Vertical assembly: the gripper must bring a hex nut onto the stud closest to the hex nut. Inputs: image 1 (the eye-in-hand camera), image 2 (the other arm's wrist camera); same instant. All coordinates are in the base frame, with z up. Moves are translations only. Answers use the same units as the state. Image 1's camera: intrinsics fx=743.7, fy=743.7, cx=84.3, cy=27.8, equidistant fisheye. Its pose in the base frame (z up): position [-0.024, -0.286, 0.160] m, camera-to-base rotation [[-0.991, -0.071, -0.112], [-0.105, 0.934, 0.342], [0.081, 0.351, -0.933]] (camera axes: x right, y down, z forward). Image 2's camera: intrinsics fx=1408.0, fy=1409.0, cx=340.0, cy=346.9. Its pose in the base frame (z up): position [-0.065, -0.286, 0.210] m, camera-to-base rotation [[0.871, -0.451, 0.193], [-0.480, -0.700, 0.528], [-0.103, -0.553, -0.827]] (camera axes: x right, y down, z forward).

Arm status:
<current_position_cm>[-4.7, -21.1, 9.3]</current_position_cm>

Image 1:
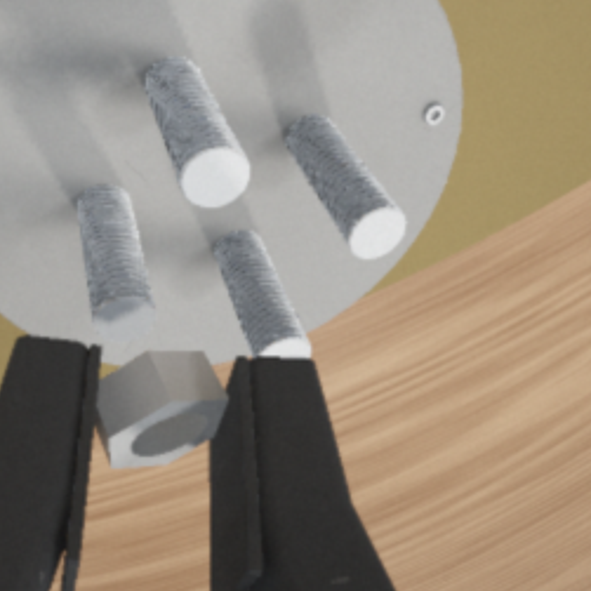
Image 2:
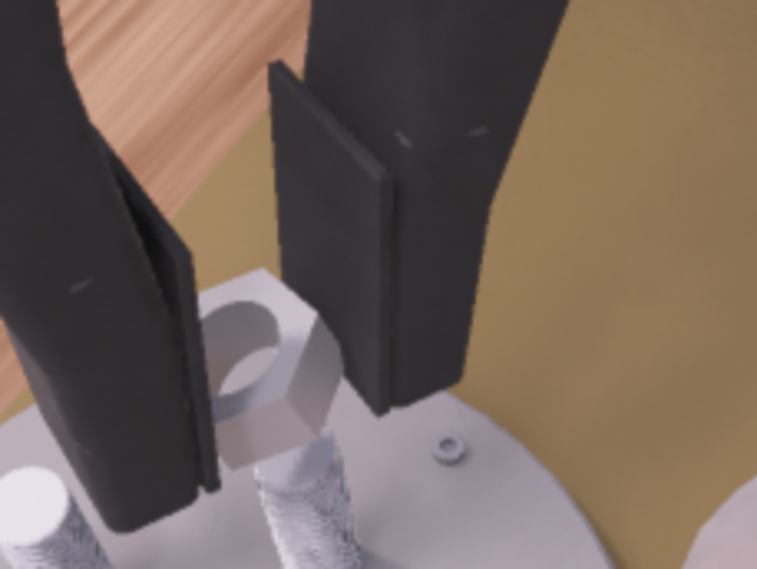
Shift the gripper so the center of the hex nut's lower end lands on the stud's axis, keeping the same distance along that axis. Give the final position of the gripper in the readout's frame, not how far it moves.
[-4.6, -21.1, 9.3]
